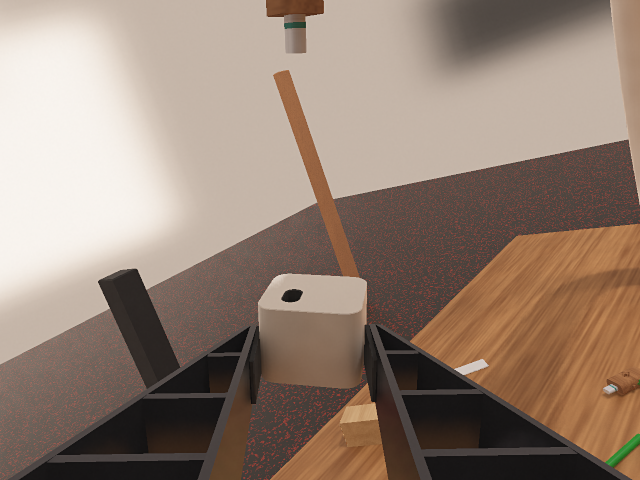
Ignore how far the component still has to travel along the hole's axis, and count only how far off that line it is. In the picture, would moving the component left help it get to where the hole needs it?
Yes

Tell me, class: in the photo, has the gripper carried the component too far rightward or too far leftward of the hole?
It has carried it too far rightward.

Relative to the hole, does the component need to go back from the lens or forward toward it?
Back from the lens, 5.7 mm.

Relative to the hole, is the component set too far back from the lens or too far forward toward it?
Too far forward toward the lens, 5.7 mm.
